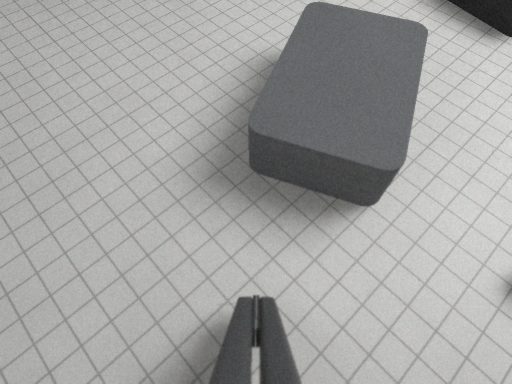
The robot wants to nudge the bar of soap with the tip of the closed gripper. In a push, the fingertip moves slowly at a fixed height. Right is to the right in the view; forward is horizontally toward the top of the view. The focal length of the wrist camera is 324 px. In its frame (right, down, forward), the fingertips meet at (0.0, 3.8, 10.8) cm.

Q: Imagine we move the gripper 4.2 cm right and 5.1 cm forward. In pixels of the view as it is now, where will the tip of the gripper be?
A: (358, 177)

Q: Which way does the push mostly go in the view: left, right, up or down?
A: up

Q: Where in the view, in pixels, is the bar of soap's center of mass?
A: (339, 94)

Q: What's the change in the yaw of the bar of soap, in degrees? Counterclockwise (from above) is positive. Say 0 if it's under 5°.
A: 8
